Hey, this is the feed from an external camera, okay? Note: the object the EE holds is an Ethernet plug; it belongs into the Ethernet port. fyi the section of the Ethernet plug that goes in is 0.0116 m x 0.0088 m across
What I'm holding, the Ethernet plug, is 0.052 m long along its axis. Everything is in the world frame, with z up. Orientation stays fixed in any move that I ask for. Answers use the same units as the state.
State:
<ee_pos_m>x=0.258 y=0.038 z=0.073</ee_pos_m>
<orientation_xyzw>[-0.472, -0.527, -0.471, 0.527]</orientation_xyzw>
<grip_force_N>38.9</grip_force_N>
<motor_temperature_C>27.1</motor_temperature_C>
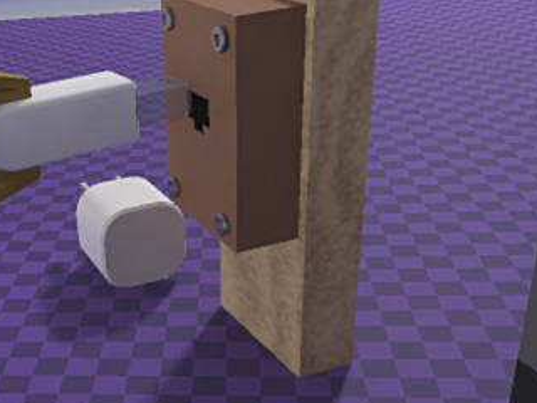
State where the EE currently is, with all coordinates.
x=0.258 y=0.038 z=0.073

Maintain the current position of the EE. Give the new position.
x=0.258 y=0.038 z=0.073
